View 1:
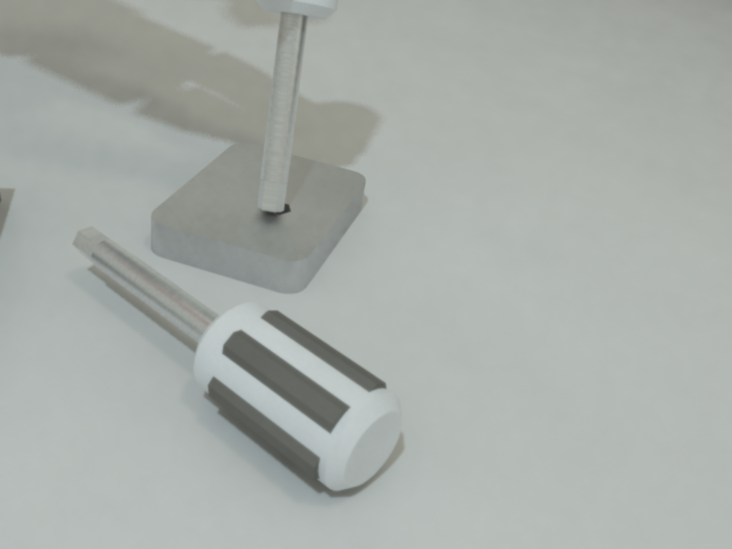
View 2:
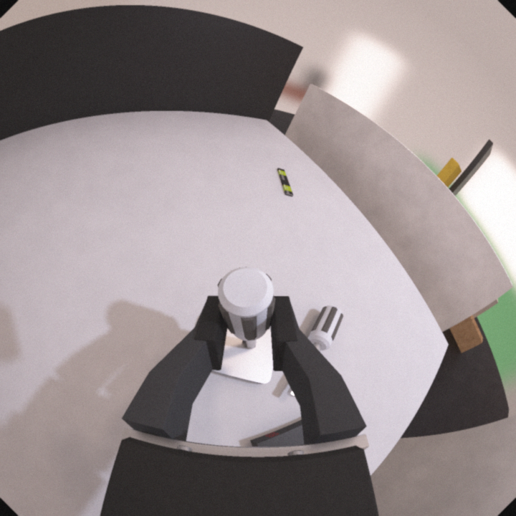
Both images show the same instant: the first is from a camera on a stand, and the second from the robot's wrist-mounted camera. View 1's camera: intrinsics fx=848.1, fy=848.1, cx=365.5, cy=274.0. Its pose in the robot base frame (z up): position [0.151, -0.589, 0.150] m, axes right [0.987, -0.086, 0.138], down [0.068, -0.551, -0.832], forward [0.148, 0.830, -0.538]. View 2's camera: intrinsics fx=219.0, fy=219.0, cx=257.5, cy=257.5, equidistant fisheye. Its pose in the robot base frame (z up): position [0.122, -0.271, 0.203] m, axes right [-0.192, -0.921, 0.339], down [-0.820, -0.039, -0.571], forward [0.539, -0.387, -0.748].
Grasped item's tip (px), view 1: (270, 209)
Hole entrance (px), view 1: (277, 207)
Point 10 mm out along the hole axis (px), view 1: (280, 181)
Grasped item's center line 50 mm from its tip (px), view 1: (289, 54)
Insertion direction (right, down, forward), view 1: [-0.14, 0.83, 0.54]
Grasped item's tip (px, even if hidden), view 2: (251, 344)
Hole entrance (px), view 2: (246, 343)
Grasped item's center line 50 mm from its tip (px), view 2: (249, 328)
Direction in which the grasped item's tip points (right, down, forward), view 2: [0.00, 0.59, 0.81]
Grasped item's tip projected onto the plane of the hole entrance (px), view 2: (251, 345)
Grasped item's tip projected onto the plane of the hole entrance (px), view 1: (269, 213)
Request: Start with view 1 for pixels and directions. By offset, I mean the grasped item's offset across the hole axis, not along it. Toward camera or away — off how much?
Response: 4.3 mm toward the camera.
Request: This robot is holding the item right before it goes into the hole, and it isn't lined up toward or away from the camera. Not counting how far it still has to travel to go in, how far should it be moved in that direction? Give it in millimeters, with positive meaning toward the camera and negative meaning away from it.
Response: -4.3 mm
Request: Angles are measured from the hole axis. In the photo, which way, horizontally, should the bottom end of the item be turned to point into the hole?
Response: Right
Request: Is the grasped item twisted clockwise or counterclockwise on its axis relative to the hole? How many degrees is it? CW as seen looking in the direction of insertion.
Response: Counterclockwise, 11°
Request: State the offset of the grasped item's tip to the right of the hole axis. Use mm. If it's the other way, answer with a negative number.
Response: -2.4
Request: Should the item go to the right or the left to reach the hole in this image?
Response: The right
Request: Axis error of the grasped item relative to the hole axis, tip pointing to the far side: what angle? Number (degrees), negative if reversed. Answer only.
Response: -20
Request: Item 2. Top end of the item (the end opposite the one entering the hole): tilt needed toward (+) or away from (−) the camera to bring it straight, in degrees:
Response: 20°
